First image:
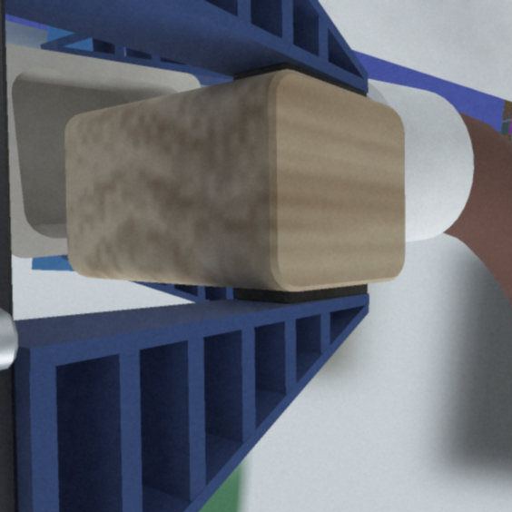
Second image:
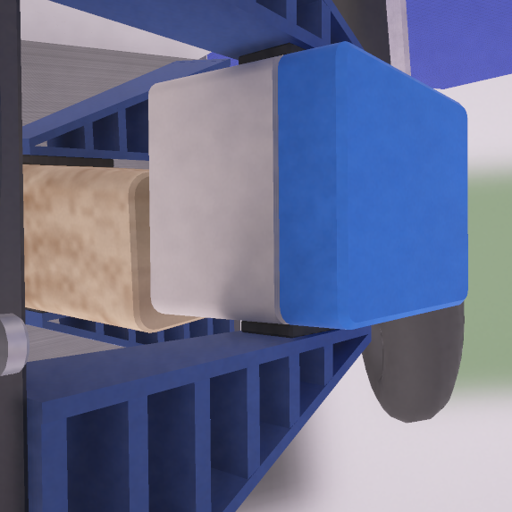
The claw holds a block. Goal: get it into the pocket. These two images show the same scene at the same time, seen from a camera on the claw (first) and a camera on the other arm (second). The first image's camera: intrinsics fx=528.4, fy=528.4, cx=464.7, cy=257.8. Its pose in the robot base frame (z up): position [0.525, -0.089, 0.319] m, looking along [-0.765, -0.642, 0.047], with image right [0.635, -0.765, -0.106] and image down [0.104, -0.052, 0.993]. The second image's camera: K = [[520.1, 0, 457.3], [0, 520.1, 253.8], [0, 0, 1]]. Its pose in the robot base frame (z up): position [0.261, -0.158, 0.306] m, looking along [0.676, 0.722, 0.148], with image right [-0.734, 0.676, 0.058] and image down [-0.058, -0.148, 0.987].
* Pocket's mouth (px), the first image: (114, 157)
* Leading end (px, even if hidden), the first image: (149, 200)
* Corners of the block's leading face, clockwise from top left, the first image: (66, 113), (212, 140), (214, 268), (70, 275)
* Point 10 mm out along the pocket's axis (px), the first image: (135, 158)
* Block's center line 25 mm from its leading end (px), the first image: (221, 196)
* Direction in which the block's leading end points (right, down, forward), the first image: [-0.88, -0.02, 0.48]
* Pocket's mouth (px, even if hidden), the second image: (245, 205)
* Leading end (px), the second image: (202, 247)
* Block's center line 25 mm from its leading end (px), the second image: (125, 238)
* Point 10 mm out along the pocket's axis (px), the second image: (214, 207)
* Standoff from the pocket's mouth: 12.7 mm
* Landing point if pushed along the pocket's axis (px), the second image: (241, 247)
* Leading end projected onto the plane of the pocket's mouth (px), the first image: (123, 197)

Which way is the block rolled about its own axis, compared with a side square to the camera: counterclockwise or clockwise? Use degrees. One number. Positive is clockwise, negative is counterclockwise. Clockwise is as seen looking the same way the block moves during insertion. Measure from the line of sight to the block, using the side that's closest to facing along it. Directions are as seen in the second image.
12

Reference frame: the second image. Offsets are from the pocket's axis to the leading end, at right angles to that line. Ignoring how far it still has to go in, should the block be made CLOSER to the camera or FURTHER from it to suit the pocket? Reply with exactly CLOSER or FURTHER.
FURTHER

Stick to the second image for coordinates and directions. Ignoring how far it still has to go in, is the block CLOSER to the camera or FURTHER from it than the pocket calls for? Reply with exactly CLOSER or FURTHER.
CLOSER

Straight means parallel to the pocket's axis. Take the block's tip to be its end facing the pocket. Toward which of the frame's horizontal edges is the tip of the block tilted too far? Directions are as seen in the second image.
Toward the bottom edge

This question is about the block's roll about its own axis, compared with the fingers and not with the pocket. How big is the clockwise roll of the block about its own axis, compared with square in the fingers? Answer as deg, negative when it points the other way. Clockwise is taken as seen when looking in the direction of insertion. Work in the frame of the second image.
0

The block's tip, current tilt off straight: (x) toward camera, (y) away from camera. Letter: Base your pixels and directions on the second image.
y

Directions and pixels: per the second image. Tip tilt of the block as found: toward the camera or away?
As found, the tip is tilted 6° away from the camera.

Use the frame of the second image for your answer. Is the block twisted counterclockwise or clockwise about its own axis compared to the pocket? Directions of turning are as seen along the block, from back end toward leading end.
Clockwise
